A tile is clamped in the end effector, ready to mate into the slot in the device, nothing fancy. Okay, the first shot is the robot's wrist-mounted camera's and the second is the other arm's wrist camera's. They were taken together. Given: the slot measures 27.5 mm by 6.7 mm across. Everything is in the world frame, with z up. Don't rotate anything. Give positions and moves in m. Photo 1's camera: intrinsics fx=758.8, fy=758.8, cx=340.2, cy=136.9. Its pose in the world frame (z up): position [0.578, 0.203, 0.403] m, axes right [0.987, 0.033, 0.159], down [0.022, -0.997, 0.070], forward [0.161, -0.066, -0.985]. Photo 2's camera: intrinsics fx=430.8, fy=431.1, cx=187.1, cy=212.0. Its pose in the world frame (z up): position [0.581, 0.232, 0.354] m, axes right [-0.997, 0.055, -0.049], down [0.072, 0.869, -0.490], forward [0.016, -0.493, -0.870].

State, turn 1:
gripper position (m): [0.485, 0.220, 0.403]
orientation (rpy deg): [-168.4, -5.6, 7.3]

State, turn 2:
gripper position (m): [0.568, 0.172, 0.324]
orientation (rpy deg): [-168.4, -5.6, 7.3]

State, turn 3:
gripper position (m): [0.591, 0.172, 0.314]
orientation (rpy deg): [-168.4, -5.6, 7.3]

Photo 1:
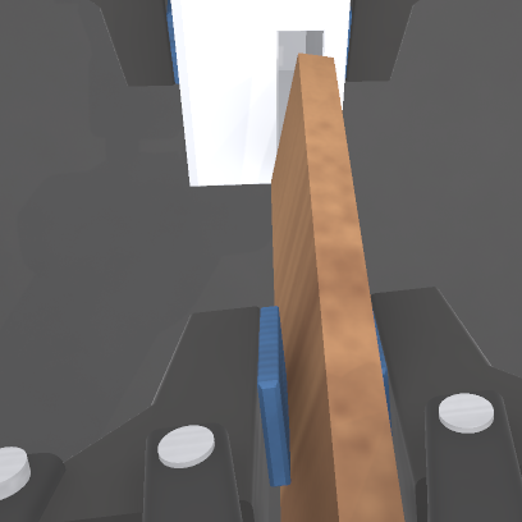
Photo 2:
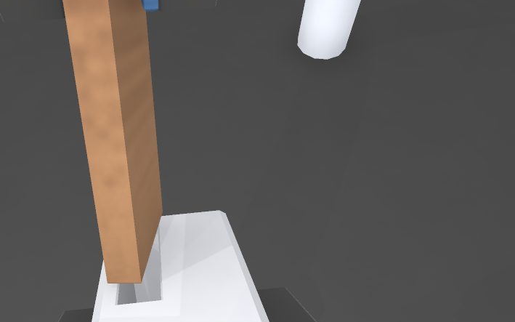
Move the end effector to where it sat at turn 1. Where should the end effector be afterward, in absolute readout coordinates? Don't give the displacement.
[0.485, 0.220, 0.403]
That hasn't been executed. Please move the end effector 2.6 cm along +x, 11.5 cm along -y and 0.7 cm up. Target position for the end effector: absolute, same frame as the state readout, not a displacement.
[0.617, 0.057, 0.321]
